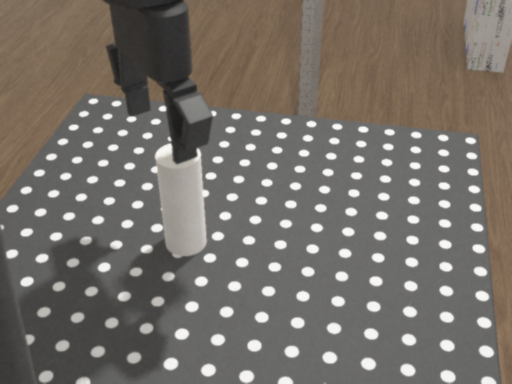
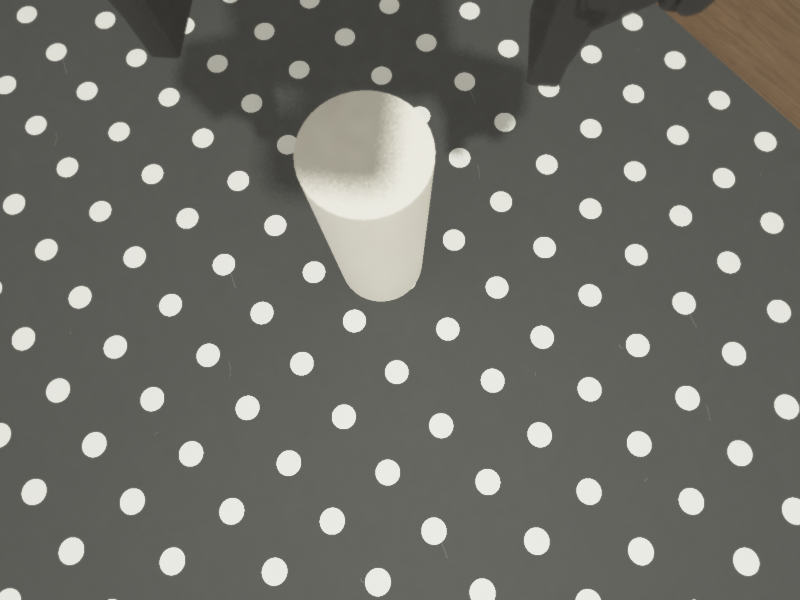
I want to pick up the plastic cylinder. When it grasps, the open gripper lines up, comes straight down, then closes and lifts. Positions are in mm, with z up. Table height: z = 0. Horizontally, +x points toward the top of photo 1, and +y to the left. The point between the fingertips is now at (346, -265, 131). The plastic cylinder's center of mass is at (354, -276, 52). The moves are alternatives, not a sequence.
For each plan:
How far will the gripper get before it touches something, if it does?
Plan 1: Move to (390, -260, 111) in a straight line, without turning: All the way
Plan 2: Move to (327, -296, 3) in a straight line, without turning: About 75 mm
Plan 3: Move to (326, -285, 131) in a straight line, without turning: All the way
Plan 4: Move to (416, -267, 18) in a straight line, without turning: About 48 mm
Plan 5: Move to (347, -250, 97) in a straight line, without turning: All the way
